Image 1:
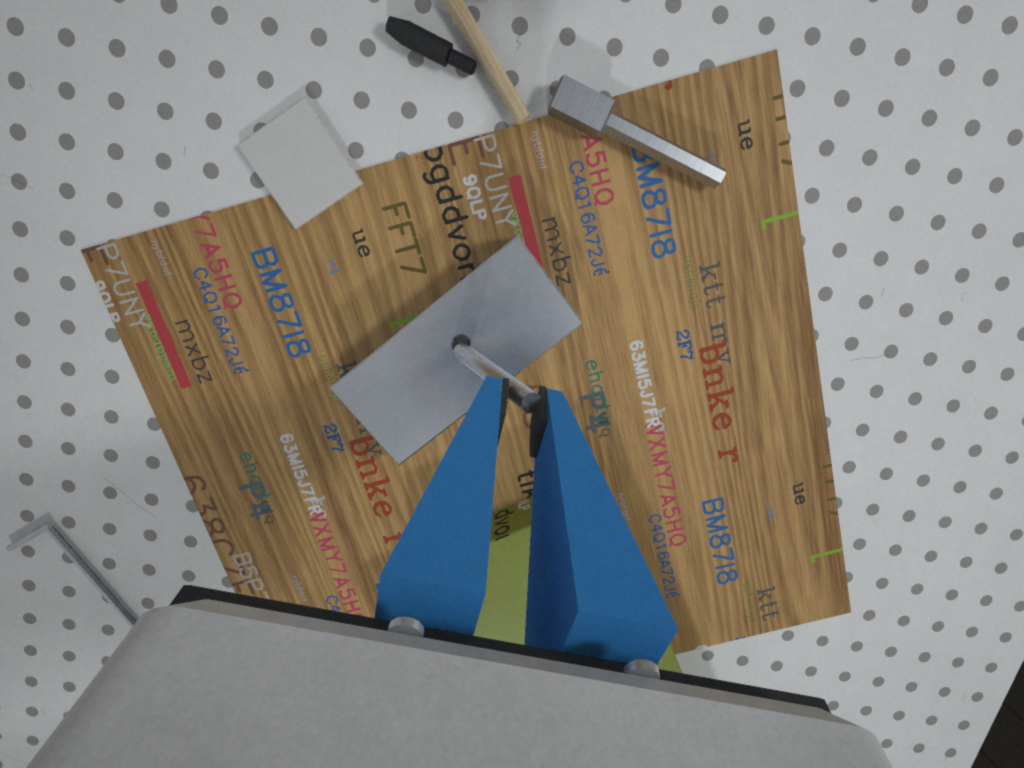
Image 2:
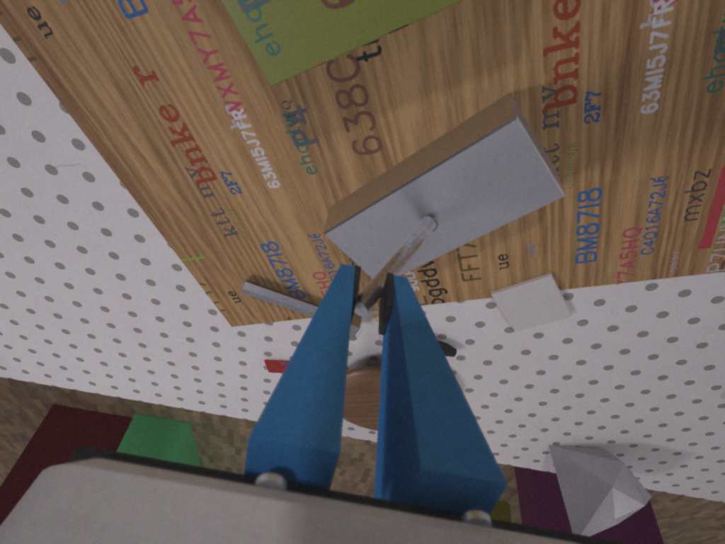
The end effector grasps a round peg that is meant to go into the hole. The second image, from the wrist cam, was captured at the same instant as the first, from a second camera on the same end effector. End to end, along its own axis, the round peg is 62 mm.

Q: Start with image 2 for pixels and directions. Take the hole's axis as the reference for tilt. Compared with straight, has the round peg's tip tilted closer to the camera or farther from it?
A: Farther from the camera.

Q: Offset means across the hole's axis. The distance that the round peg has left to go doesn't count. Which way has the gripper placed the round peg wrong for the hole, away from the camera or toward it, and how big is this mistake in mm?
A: Toward the camera, 2.6 mm.

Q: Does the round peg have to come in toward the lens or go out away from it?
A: out

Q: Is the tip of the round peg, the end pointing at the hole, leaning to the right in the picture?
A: Yes

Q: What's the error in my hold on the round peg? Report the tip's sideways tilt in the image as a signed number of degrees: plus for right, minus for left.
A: 23°

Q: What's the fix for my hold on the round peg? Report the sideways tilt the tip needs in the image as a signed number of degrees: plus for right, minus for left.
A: -23°
